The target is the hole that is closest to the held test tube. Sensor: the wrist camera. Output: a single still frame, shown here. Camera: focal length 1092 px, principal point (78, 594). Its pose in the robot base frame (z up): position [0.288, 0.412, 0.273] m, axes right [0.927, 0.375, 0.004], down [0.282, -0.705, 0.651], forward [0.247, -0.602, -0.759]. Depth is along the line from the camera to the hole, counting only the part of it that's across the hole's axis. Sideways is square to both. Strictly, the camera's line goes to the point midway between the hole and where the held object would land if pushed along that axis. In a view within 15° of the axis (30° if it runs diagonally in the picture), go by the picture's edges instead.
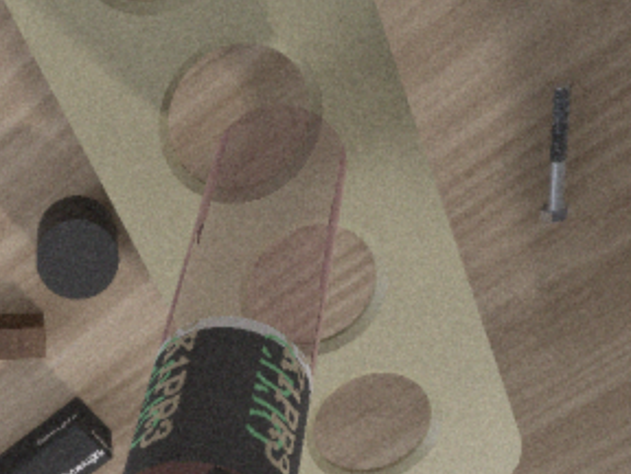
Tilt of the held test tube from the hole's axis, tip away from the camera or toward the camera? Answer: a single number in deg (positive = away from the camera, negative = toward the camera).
-6.1

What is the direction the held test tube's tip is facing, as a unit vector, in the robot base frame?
[0.13, 0.30, -0.94]

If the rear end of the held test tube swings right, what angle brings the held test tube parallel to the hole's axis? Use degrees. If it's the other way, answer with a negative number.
18.4

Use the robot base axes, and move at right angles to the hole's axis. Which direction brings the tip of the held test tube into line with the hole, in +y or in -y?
+y

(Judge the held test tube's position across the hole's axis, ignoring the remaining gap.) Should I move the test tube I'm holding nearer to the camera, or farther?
I should move it nearer.

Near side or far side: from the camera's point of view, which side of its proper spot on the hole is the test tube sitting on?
Far side

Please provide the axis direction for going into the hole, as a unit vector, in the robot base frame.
[0.00, 0.00, -1.00]

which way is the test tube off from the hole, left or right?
right

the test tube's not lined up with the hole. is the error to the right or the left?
to the right

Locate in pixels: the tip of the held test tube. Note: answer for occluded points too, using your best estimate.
(280, 164)

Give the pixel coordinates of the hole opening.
(240, 122)

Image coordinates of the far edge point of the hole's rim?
(265, 186)

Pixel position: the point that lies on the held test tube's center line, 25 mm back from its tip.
(261, 245)

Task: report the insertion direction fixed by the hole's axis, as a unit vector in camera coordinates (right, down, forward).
[0.00, -0.65, 0.76]

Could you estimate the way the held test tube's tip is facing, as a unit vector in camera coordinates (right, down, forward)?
[0.23, -0.79, 0.57]

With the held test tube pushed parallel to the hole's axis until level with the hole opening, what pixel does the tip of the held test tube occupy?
(271, 144)
